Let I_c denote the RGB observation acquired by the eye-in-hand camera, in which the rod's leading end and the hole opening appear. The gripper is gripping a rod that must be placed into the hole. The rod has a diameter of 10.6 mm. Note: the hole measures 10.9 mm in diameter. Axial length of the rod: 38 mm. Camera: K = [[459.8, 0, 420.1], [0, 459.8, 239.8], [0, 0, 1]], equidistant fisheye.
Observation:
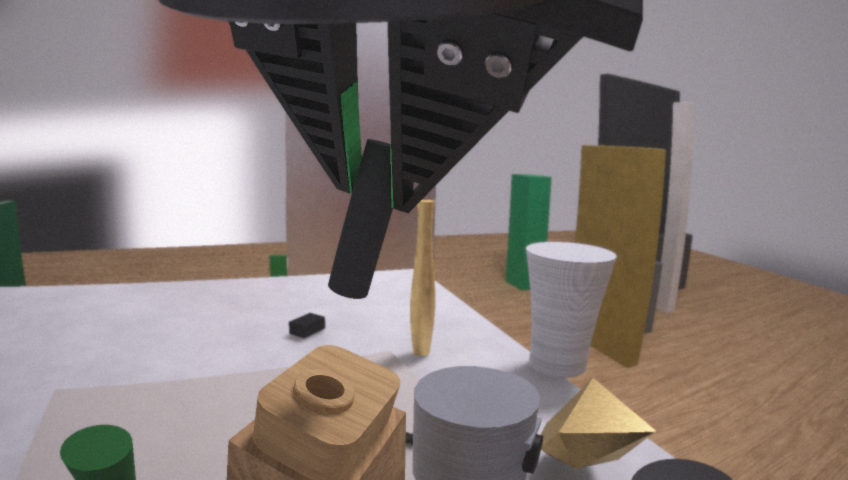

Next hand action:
Move the rod 0.5 cm toward the viewer. Then guide it straight in.
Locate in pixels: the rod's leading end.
[347, 289]
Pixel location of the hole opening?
[325, 386]
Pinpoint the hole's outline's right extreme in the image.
[344, 391]
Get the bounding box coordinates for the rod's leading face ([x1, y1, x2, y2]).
[328, 279, 367, 299]
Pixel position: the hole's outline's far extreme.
[327, 375]
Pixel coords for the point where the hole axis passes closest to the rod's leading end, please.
[346, 296]
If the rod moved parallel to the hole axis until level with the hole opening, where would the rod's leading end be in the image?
[327, 376]
